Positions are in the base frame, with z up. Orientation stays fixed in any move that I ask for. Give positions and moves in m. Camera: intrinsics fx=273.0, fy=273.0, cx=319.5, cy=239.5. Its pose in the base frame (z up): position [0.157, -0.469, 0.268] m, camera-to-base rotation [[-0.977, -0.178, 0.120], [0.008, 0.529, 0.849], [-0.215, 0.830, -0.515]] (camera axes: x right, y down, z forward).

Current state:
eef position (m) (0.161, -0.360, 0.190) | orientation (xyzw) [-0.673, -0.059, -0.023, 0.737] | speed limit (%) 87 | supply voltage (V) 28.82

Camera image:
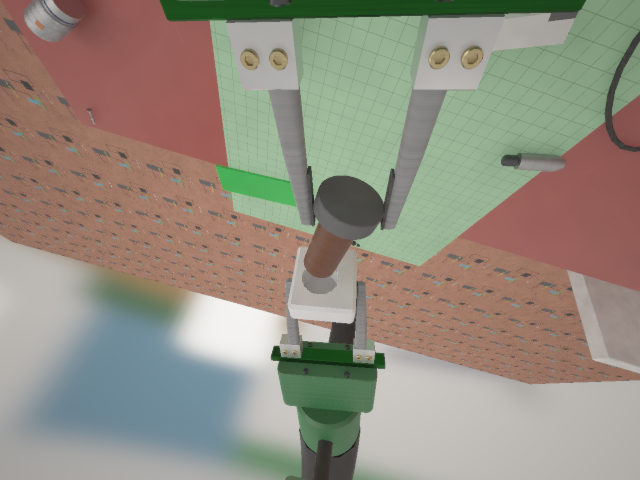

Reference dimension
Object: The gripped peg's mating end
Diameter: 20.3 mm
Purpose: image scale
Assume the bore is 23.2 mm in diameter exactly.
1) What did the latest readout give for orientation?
[-0.673, -0.059, -0.023, 0.737]
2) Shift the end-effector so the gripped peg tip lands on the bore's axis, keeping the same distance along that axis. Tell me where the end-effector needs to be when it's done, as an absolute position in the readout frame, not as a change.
(0.161, -0.360, 0.191)
